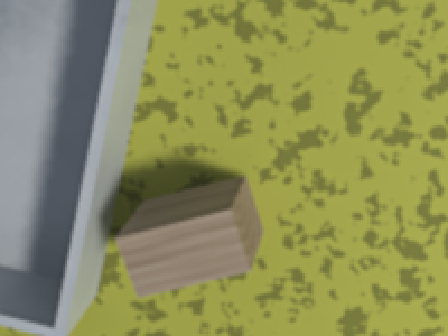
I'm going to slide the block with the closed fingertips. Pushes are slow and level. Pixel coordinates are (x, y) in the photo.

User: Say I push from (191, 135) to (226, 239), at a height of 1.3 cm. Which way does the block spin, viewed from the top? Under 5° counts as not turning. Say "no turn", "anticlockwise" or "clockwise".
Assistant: clockwise

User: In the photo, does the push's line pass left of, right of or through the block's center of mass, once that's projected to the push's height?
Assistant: Right of it

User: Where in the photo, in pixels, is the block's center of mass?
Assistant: (194, 233)

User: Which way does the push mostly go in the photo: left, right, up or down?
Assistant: down
